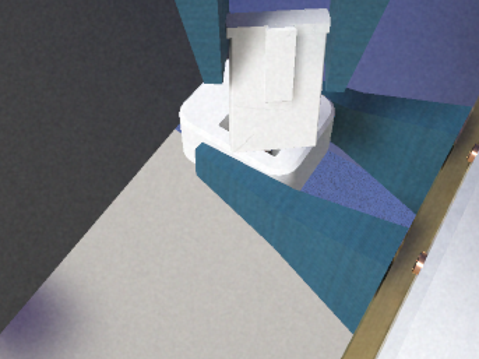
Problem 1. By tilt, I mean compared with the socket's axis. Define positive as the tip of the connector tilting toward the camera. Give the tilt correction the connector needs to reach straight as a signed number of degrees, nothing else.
-13.1
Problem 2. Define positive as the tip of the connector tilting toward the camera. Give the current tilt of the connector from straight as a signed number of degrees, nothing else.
13.1
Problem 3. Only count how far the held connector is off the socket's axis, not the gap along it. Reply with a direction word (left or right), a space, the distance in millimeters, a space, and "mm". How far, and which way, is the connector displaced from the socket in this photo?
right 4.8 mm
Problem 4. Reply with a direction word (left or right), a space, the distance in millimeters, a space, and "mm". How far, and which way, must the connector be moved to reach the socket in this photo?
left 4.8 mm
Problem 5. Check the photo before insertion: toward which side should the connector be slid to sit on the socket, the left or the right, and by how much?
The left, 4.8 mm
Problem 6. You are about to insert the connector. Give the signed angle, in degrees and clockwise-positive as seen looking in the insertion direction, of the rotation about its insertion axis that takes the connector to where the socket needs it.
+41.3°
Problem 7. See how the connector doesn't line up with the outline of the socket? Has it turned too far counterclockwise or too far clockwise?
counterclockwise
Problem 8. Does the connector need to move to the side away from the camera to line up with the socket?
Yes
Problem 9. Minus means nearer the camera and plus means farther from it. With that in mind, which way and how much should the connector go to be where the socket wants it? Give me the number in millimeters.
+21.1 mm
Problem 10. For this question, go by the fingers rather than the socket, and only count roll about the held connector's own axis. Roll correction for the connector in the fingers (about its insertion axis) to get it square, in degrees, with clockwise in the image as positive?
11.6°
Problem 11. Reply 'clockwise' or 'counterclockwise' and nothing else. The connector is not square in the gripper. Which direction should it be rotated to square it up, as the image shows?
clockwise
